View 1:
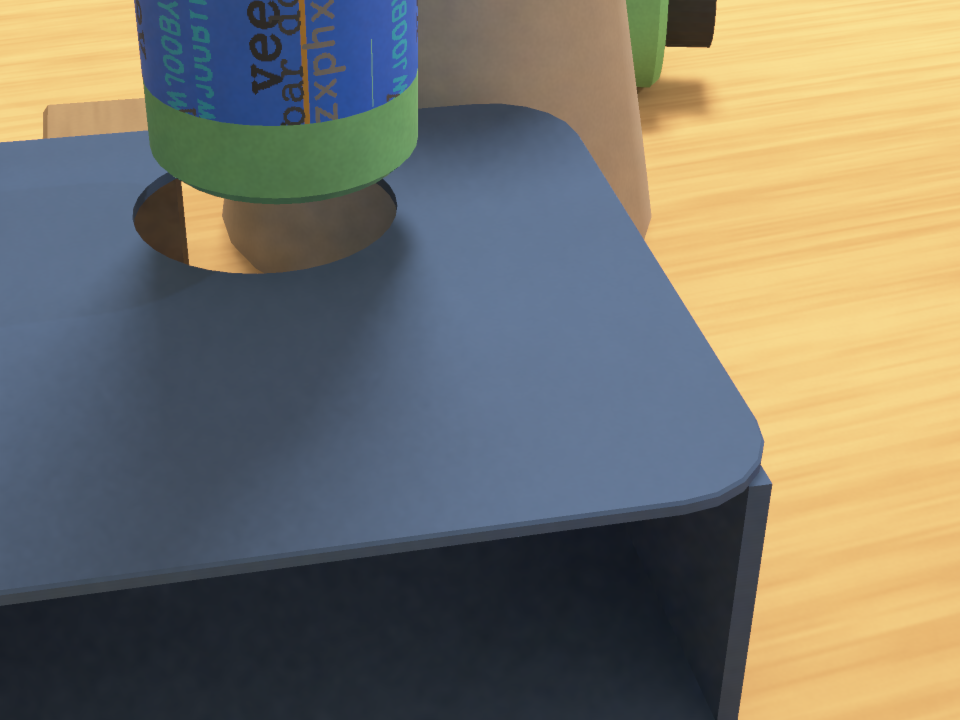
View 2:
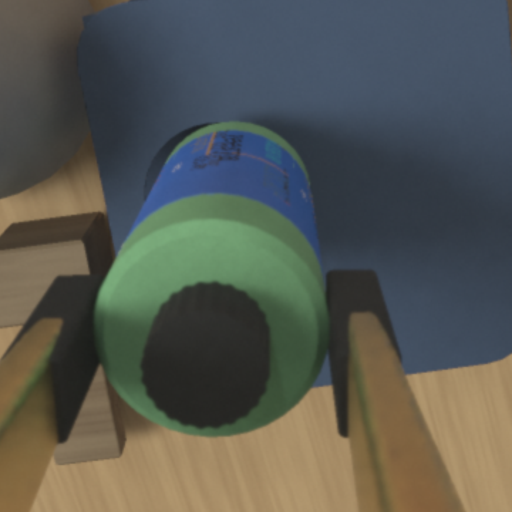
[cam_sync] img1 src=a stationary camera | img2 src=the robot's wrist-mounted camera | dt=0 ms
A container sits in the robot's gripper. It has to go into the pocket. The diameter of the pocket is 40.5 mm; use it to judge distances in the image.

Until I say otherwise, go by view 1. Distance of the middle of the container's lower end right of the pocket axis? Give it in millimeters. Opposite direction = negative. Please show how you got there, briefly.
Leading end at [285, 147], pocket at [265, 206]
Gap along the axis ≈ 12.4 mm
Pushed straight in, it lands at [289, 222]
Its miss has a component of 22.8 px right
Scale that way ≈ 6.59 px/mm
Offset = 22.8 / 6.59 = 3.5 mm
Answer: 3.5
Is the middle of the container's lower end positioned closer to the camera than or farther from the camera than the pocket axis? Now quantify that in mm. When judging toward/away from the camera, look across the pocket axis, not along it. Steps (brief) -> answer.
View 1: leading end at [285, 147], pocket at [265, 206]
View 2: leading end at [235, 194], pocket at [218, 195]
Let g be the gap along the axis, d the offset away from view 1's camera, and s the offset to the right in view 1
s ≈ 3.5 mm
In view 1 it looks 8.5 mm out along the axis: 0.88 g + 0.47 d = 8.5
In view 2 it looks 4.1 mm across the axis (right is positive): -0.96 d - 0.29 s = 4.1
Solving: g = 12.5 mm, d = -5.3 mm
Answer: 5.3 mm closer
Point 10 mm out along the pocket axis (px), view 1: [262, 148]
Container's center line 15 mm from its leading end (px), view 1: [280, 52]
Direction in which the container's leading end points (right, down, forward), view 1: [-0.02, 0.83, 0.56]
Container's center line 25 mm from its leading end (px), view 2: [230, 224]
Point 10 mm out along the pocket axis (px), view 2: [216, 206]
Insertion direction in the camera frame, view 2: [-0.01, -0.24, 0.97]
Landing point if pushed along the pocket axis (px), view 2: [237, 182]
